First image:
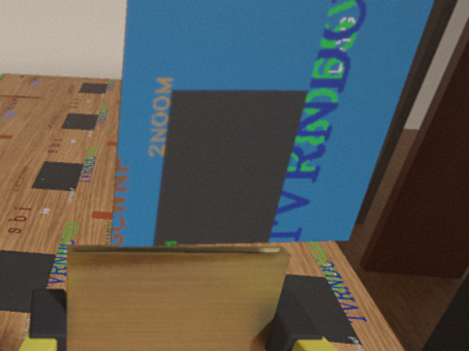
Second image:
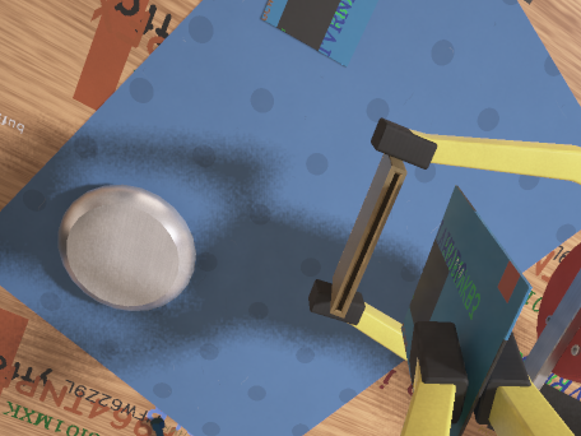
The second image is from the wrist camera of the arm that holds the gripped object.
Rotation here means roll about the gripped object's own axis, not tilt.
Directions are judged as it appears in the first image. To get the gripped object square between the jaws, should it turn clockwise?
No
